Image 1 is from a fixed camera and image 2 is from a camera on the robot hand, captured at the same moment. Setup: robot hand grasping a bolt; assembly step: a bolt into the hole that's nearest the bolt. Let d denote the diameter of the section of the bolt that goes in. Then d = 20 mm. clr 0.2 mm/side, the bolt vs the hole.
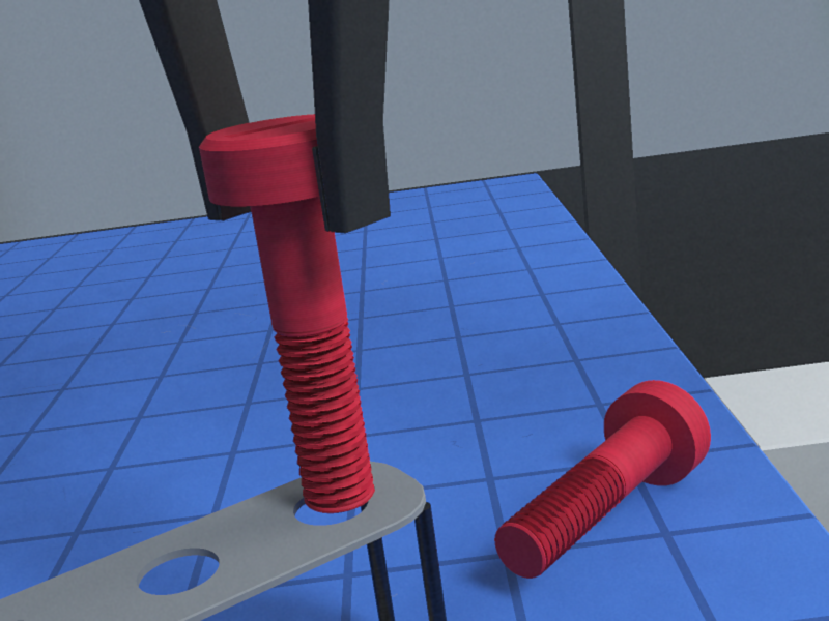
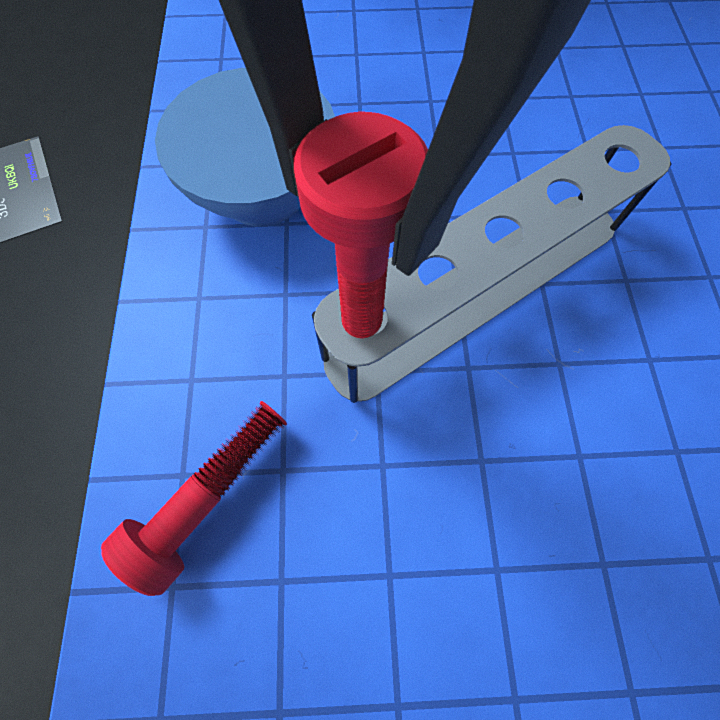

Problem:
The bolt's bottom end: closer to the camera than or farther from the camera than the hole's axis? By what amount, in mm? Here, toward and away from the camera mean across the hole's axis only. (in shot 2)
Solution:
3 mm closer

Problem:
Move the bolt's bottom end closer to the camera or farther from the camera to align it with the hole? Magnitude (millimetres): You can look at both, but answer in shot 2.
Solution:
3 mm farther

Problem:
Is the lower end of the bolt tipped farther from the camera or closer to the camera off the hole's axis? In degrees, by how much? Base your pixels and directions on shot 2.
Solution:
0.0 degrees

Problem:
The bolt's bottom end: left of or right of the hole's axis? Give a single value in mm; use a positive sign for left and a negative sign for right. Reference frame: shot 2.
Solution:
2

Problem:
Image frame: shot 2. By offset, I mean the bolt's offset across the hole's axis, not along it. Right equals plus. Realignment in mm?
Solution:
2 mm

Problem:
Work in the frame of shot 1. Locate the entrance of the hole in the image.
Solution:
[330, 505]

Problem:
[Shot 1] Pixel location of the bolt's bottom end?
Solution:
[339, 496]

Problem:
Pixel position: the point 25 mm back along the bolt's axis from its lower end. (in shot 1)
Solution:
[325, 412]

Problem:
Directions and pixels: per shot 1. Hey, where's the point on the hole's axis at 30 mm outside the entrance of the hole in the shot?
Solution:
[313, 404]

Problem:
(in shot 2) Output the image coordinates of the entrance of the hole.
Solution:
[366, 316]

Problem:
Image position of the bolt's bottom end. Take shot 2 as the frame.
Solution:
[361, 320]

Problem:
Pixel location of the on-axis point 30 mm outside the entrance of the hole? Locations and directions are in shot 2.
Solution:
[367, 284]

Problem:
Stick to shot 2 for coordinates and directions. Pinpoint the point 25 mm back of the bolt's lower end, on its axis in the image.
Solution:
[362, 294]

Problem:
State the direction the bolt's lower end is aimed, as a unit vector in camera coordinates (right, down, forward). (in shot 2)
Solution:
[0.00, 0.36, 0.93]

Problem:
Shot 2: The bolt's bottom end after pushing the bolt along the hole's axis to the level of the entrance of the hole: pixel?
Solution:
[361, 321]

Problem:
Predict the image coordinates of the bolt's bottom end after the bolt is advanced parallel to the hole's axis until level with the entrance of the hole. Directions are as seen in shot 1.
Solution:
[340, 499]
